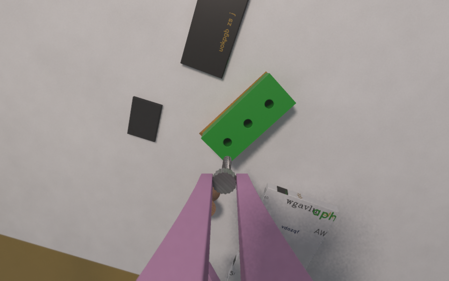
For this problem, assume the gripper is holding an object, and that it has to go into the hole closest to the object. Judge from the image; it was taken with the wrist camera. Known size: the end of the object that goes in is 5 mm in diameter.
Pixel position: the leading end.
(227, 159)
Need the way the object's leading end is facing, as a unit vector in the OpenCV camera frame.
[0.07, -0.35, 0.94]
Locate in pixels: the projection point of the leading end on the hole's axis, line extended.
(227, 158)
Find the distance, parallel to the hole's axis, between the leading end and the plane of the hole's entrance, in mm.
Can't tell exactly at this size: about 22 to 42 mm. A closer look would help.
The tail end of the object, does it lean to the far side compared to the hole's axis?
yes
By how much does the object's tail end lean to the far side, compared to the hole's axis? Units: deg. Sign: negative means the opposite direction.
5.7
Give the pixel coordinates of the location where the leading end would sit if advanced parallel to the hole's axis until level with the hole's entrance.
(227, 143)
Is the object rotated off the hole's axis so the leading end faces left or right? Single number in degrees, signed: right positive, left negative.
3.1
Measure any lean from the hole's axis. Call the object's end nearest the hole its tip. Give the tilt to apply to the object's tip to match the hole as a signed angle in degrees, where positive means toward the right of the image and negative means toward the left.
-3.1°
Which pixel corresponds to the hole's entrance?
(227, 142)
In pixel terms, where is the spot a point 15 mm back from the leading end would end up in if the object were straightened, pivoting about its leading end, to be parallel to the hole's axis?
(227, 168)
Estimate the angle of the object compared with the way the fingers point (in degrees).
8.6
